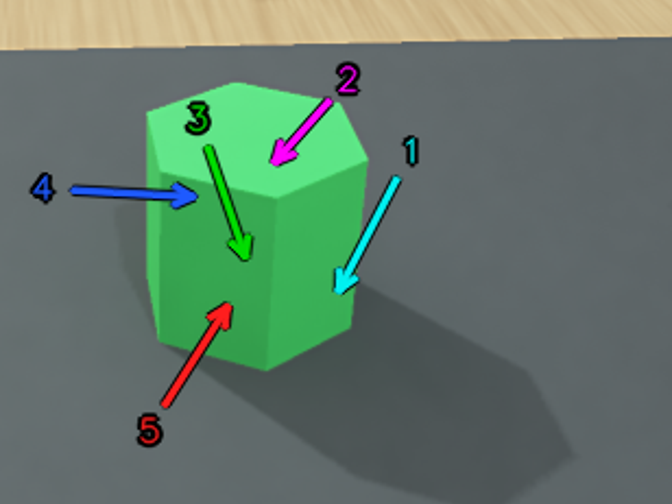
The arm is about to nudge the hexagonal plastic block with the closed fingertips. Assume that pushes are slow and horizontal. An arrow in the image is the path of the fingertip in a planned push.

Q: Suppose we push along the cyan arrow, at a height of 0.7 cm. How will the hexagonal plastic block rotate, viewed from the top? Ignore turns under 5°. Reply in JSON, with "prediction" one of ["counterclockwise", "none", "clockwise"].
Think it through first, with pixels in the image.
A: The push goes from (396, 179) to (339, 290).
In the image, it goes mostly down.
The center of mass is at (250, 221). Projected to the push's height, it's at (247, 277).
The push's line passes right of the center of mass.
Pushing down, right of the center of mass, turns it clockwise.
Answer: {"prediction": "clockwise"}
